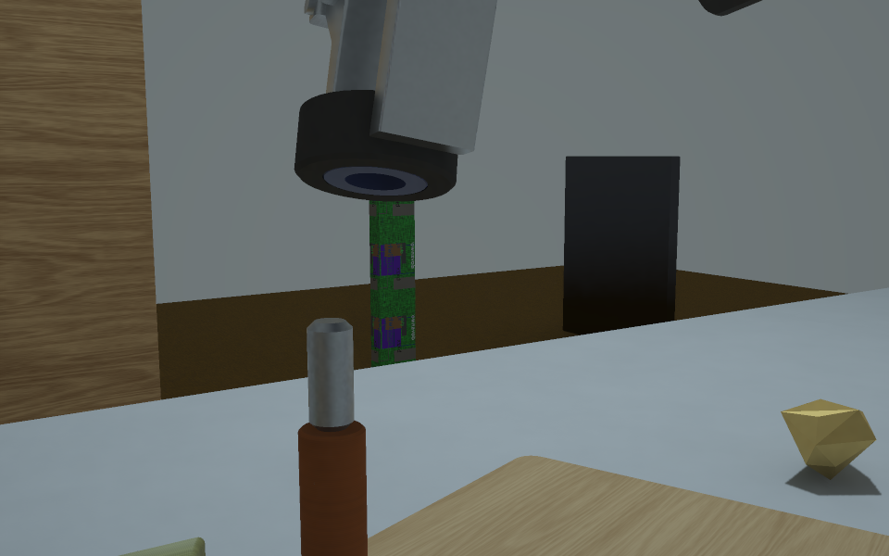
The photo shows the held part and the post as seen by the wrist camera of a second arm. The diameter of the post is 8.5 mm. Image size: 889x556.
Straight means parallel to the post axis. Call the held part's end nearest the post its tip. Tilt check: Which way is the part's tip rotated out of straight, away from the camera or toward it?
The tip is rotated 17° toward the camera.

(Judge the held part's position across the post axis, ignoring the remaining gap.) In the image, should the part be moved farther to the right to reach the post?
No

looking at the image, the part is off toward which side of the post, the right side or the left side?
the right side

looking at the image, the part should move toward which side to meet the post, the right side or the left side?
the left side

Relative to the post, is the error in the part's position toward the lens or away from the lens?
Toward the lens

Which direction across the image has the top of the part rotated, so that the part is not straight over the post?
Right

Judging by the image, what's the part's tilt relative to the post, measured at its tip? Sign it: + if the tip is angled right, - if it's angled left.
-5°
